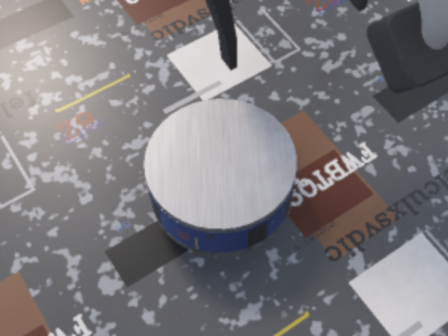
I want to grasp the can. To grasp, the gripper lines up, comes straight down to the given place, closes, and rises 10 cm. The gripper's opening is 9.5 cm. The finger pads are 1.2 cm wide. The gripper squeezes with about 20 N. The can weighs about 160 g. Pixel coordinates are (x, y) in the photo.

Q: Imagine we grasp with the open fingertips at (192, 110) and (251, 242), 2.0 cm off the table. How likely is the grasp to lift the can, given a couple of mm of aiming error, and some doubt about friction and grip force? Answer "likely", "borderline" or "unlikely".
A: likely
